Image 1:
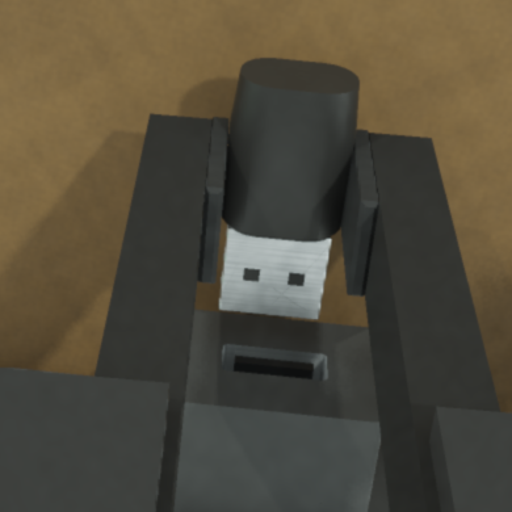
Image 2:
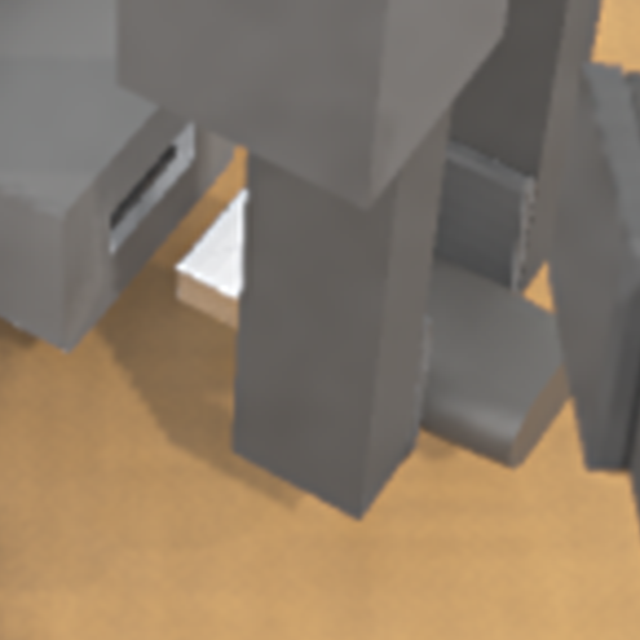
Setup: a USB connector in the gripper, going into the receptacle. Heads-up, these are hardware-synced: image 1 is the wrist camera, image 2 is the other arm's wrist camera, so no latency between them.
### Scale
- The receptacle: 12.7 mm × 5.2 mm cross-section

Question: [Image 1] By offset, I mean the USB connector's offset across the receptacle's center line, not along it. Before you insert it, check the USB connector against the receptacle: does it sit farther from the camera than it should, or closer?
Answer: Farther

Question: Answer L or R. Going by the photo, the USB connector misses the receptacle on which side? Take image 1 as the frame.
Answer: L
